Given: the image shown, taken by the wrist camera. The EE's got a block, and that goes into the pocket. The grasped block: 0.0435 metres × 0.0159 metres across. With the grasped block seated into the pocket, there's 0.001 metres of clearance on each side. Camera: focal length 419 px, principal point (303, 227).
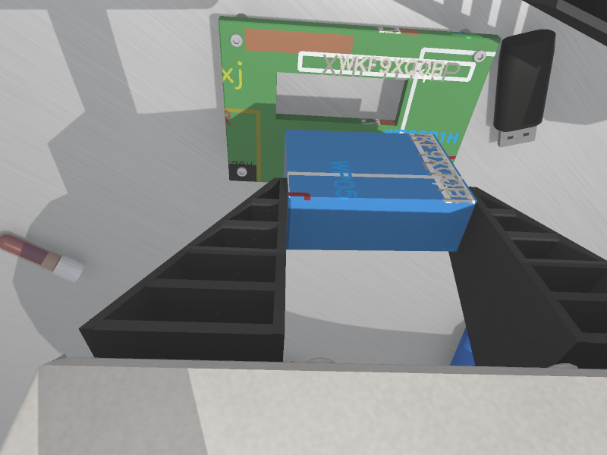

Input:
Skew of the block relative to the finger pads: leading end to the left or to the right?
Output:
left
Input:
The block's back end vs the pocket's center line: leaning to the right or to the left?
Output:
right
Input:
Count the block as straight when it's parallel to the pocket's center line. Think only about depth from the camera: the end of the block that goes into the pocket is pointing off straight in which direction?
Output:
Away from the camera
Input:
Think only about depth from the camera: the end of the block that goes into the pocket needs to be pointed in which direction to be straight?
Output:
Toward the camera
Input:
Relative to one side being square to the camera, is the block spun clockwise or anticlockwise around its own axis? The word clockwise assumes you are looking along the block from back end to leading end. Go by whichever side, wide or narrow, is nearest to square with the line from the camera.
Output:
clockwise
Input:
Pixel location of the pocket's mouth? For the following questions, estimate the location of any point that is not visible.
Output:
(339, 100)
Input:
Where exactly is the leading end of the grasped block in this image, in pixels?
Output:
(356, 155)
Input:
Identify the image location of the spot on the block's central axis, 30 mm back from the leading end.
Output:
(375, 216)
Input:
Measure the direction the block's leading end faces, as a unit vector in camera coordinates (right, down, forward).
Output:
[-0.06, -0.63, 0.77]
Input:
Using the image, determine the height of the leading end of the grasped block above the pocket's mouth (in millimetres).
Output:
33.8 mm
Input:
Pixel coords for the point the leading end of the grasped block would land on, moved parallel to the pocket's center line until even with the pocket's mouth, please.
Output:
(347, 101)
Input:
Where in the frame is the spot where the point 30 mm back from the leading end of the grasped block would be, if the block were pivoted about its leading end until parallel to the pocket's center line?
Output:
(369, 224)
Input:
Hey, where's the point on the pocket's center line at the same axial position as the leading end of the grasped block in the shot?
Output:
(348, 154)
